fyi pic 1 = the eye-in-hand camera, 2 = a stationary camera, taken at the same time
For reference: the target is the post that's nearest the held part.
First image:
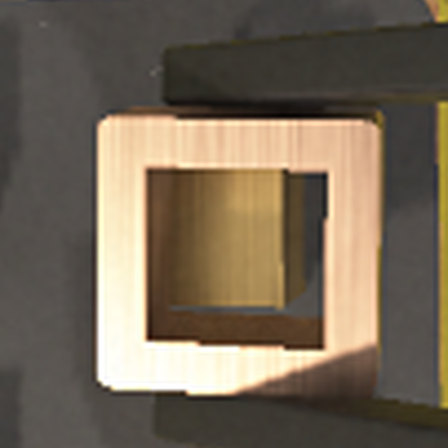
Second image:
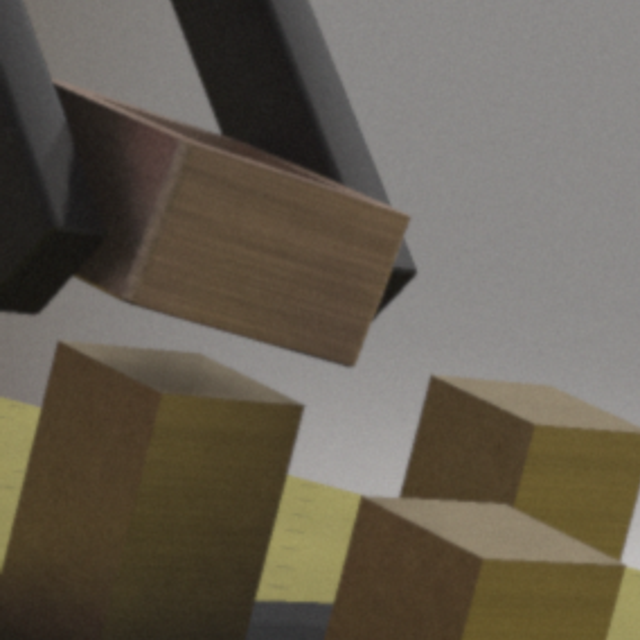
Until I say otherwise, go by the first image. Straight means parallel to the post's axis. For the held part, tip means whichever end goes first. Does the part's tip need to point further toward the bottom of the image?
Yes
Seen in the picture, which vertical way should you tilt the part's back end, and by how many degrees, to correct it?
Up, 8°
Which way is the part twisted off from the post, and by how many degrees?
Clockwise, 2°
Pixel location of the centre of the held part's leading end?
(251, 233)
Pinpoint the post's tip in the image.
(209, 233)
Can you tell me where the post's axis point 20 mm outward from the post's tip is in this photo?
(175, 238)
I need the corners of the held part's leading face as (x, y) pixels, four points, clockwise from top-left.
(126, 105), (384, 107), (380, 364), (126, 351)
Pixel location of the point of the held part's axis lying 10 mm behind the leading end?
(238, 251)
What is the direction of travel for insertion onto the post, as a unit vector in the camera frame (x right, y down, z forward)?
[0.27, 0.02, 0.96]
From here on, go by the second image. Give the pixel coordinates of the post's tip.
(181, 372)
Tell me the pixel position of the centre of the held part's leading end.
(160, 296)
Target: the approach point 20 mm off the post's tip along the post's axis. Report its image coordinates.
(241, 132)
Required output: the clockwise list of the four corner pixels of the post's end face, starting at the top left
(57, 340), (200, 353), (305, 405), (162, 393)
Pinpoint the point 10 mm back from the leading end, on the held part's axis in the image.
(204, 180)
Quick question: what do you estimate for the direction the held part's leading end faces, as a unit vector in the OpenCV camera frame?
[-0.36, 0.93, 0.04]
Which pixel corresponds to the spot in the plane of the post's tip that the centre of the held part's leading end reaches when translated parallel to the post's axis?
(146, 355)
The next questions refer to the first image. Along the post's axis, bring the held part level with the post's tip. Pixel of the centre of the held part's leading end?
(257, 232)
